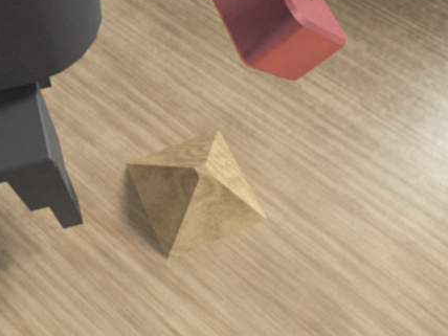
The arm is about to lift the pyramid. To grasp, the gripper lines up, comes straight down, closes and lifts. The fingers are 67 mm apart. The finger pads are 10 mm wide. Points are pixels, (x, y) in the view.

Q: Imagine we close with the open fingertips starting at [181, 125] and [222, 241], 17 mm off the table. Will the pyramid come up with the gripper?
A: No.
